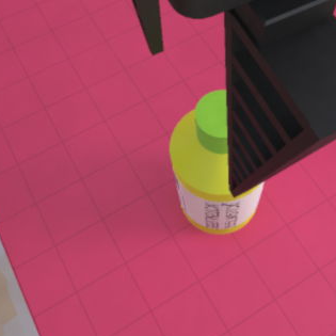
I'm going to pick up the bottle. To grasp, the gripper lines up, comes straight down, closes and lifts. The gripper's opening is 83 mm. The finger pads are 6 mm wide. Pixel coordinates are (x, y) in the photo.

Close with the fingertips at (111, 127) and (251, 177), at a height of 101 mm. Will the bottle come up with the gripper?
No
